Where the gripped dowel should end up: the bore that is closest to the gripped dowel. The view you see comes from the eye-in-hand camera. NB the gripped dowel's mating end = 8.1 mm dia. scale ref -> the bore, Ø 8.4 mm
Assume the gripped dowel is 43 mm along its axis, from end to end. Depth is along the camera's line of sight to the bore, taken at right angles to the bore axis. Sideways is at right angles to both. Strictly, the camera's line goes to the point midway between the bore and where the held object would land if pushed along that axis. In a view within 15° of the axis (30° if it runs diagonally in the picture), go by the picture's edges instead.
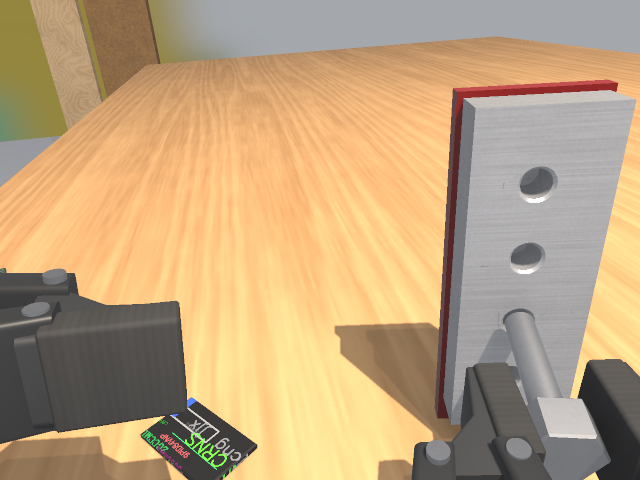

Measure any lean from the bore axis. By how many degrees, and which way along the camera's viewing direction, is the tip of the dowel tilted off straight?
2.9° toward the camera
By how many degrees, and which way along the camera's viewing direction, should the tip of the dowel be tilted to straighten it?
2.9° away from the camera
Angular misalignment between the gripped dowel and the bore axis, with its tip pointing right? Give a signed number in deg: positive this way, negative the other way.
7.4
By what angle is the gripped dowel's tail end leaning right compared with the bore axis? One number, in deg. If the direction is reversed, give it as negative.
-7.4
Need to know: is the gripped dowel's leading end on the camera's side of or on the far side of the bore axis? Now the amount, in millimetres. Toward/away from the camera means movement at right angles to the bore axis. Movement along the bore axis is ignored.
2.6 mm to the camera's side
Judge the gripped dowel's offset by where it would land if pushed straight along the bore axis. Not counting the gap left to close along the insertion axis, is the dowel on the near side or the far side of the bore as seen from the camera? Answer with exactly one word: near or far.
near
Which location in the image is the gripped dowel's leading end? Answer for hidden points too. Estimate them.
[519, 322]
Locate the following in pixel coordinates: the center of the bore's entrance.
[517, 322]
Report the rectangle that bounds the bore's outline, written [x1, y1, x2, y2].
[503, 310, 532, 333]
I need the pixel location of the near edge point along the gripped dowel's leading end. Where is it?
[513, 313]
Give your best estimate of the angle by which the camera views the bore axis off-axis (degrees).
40.8
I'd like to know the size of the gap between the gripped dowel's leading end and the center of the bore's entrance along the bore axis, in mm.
3.2
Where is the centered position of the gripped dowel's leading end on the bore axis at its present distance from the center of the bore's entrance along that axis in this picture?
[521, 329]
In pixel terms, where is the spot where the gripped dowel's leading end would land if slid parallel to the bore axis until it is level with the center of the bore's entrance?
[515, 315]
